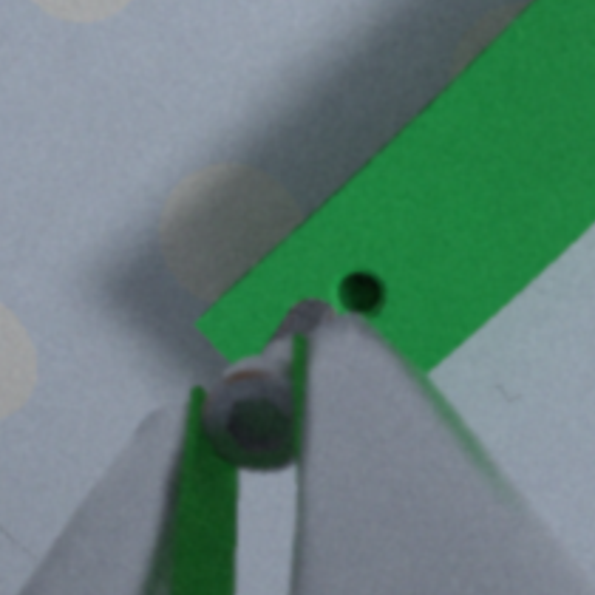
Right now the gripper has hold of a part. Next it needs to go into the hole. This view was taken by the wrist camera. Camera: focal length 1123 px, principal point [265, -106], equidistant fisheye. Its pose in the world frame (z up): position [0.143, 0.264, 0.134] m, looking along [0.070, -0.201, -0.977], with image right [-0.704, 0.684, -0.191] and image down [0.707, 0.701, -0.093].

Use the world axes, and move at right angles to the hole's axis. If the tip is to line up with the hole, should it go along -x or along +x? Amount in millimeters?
+x, 7.0 mm
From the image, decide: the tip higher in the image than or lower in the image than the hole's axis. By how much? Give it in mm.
Higher, 9.0 mm
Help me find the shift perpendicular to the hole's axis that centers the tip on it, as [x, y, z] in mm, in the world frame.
[7.0, 5.8, 0.0]
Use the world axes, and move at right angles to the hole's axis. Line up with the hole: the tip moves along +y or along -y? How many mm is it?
+y, 5.8 mm
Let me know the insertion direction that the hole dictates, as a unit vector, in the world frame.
[0.00, 0.00, -1.00]
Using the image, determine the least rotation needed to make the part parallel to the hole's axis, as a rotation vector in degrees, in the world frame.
[0, 0, 0]
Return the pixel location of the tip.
[313, 323]
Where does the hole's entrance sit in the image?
[358, 294]
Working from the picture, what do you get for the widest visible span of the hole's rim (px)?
44 px
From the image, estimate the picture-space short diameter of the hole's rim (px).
42 px
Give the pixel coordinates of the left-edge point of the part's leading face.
[286, 322]
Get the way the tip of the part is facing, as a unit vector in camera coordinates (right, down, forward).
[0.19, 0.09, 0.98]
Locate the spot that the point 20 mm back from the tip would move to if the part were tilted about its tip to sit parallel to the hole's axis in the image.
[270, 400]
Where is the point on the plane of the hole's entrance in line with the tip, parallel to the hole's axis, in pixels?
[366, 225]
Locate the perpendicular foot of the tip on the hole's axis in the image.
[302, 418]
